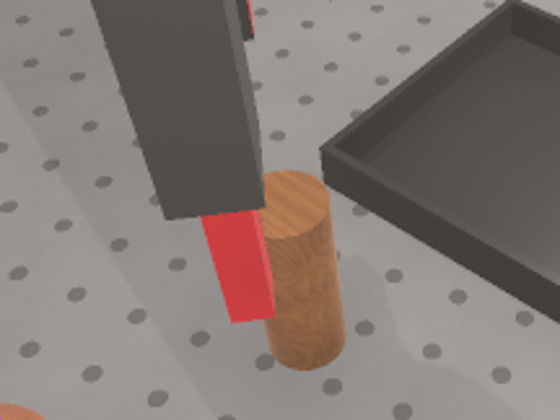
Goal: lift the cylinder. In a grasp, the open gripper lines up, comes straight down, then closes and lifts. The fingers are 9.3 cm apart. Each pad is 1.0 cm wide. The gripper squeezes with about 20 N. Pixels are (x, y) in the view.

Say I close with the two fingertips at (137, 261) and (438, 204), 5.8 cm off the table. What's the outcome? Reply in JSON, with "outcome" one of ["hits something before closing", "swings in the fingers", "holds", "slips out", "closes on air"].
{"outcome": "holds"}
